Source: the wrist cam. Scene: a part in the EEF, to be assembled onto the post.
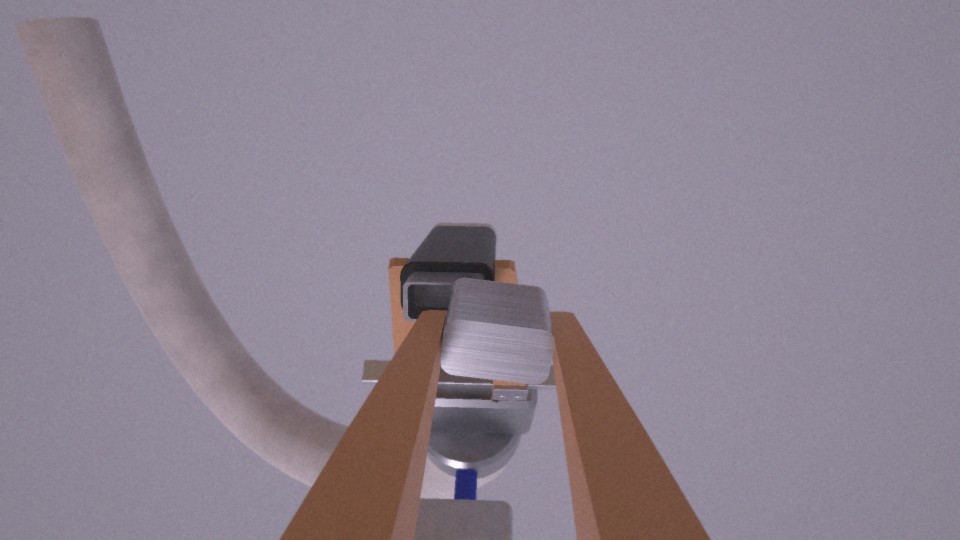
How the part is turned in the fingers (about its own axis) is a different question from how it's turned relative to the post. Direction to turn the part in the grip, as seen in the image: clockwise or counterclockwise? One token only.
counterclockwise

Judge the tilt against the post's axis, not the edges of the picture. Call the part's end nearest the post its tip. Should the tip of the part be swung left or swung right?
It should be swung right.

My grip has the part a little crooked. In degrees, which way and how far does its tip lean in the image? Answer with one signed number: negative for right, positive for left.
2°

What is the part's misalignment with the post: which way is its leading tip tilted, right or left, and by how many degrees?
Left, 2 degrees

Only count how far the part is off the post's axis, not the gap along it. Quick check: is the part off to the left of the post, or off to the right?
It's off to the right.

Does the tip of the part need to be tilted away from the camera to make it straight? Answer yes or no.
yes

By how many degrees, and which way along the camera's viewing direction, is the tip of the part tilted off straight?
10° toward the camera

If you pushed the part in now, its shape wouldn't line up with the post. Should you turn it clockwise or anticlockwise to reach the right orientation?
Turn it anticlockwise.

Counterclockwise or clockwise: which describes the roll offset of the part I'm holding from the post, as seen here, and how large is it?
Clockwise, 6°.

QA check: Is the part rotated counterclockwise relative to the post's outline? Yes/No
No
